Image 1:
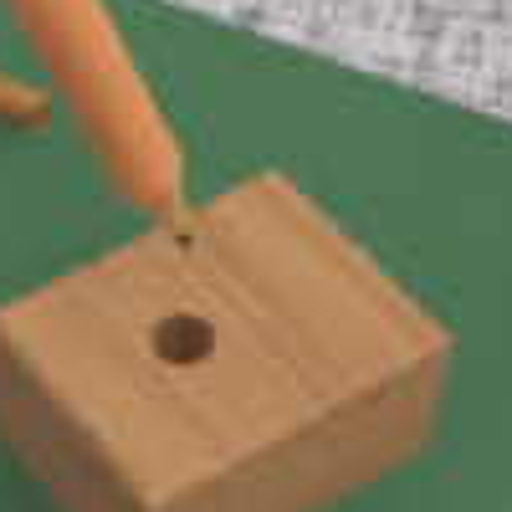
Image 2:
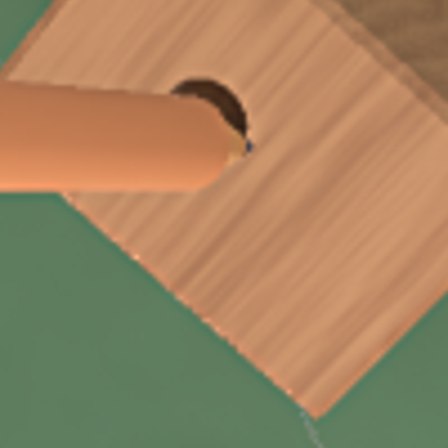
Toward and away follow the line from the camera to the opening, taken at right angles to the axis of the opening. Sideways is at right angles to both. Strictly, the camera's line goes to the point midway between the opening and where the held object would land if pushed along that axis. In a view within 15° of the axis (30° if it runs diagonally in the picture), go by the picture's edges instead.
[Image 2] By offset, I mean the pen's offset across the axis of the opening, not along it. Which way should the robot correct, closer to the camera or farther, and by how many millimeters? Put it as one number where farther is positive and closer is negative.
+7.3 mm

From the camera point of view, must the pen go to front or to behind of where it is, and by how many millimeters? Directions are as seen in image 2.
To behind, 7.3 mm

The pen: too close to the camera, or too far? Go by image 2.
Too close

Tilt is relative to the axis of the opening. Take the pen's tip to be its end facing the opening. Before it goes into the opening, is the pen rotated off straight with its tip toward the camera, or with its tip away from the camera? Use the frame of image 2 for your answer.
It's rotated with its tip away from the camera.

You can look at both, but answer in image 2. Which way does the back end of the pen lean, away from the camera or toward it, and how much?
Toward the camera, 15 degrees.

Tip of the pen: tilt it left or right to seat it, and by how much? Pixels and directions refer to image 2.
Left by 20°

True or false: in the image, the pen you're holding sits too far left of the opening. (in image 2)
False

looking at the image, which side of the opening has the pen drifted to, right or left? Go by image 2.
right

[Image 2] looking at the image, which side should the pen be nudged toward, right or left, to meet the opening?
left
